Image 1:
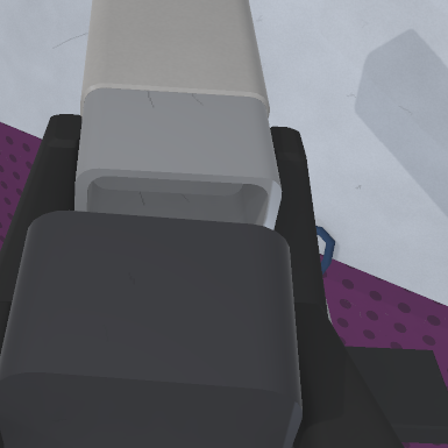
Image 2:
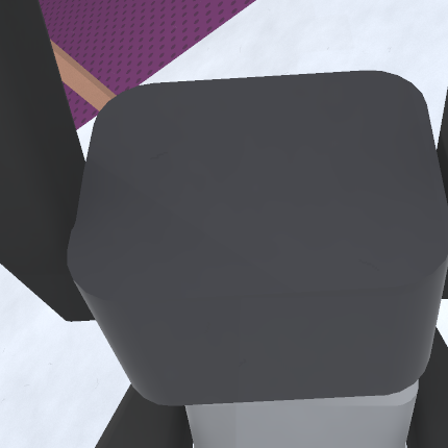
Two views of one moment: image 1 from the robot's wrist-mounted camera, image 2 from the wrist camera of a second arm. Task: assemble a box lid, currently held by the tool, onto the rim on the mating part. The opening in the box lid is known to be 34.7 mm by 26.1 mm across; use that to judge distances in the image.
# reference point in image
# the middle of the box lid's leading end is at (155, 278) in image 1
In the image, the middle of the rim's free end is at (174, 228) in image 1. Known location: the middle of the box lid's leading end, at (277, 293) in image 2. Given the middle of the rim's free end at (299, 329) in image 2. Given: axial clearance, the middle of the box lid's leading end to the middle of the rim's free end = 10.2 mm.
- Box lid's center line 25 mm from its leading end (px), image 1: (145, 431)
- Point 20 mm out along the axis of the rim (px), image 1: (177, 325)
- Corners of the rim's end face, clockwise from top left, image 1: (75, 167), (285, 178), (260, 283), (73, 273)
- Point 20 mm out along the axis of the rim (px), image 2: (299, 240)
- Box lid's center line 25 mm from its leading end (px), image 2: (260, 177)
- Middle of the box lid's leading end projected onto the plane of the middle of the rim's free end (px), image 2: (278, 335)
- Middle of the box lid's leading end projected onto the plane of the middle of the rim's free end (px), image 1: (155, 232)
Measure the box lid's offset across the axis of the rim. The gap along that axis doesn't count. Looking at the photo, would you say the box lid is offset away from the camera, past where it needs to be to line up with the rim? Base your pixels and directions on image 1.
Yes
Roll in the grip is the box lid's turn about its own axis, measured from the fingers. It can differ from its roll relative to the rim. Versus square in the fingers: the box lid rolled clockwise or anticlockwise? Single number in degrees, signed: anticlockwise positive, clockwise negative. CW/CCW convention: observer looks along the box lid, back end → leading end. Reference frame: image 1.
-2
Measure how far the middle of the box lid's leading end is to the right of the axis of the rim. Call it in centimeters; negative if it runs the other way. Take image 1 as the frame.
-0.3
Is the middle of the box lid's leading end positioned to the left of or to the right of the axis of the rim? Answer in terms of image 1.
Left
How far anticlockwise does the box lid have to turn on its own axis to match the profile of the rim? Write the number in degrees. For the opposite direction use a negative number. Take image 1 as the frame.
-2
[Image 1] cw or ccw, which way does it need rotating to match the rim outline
cw
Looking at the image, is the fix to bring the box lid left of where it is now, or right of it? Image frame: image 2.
The fix is to bring it right.
